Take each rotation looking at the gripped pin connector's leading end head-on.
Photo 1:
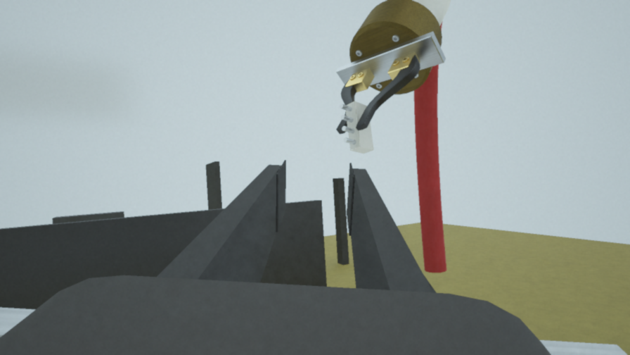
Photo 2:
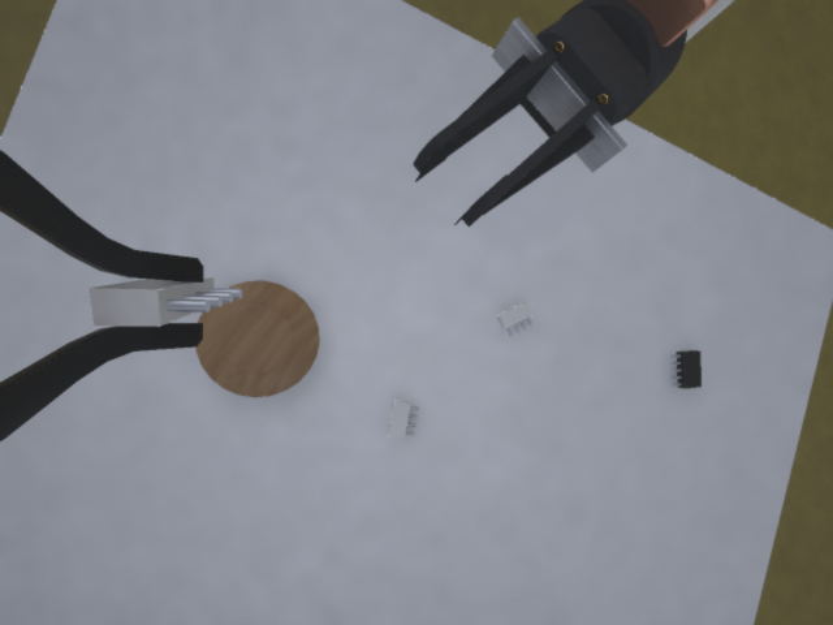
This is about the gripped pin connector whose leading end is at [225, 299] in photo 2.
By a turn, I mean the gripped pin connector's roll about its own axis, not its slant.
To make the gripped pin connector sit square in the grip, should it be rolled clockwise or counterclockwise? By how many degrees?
10° clockwise

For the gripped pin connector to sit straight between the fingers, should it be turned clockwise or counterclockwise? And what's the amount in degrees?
10° clockwise
